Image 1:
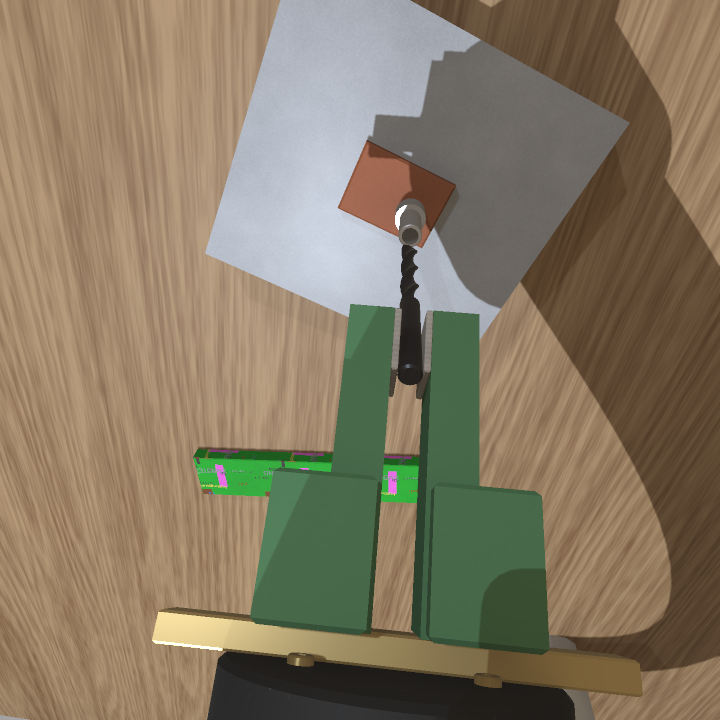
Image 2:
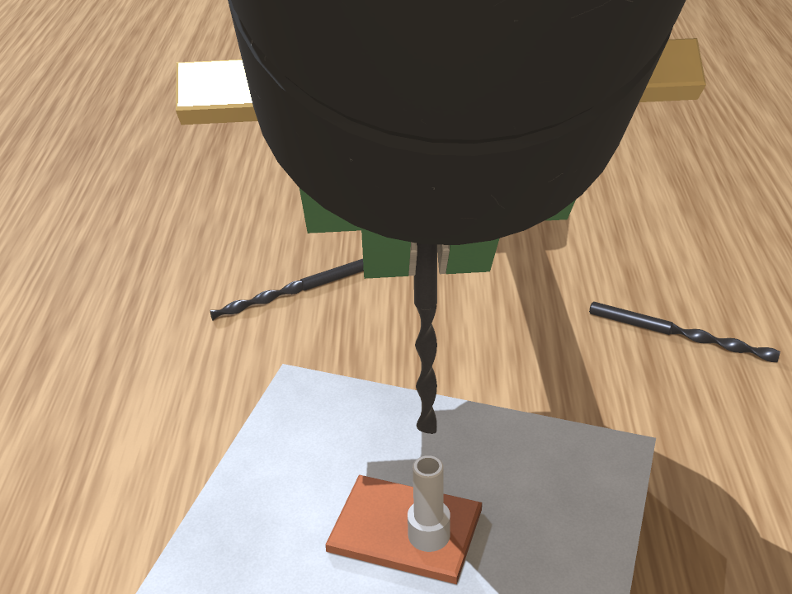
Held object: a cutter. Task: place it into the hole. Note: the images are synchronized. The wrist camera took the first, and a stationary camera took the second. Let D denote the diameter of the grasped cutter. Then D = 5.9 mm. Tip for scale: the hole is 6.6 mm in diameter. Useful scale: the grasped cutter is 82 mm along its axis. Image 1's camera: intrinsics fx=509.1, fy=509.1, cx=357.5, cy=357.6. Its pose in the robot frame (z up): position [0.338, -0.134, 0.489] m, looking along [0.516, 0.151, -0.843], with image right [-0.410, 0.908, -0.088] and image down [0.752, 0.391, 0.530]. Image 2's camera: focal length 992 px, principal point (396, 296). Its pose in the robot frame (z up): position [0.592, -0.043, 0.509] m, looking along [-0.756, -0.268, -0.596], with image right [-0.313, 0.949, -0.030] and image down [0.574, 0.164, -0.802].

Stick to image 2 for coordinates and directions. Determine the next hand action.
It's lined up and straight, so guide it straight in.
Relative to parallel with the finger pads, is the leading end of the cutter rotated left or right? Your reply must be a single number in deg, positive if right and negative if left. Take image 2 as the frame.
0.0
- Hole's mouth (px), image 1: (410, 236)
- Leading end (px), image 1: (409, 249)
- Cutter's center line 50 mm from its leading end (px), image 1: (409, 312)
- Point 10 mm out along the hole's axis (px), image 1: (410, 245)
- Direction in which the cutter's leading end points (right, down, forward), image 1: [0.08, -0.54, 0.84]
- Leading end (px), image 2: (426, 429)
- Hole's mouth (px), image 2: (428, 465)
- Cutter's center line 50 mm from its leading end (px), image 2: (425, 288)
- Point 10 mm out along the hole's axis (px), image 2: (427, 441)
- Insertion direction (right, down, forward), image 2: [0.03, 0.80, 0.60]
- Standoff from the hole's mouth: 14.7 mm
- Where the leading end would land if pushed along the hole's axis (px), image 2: (427, 465)
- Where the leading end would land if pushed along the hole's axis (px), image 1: (409, 236)
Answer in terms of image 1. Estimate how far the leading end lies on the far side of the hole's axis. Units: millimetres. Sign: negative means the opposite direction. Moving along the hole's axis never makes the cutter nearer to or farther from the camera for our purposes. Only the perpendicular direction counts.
0.0
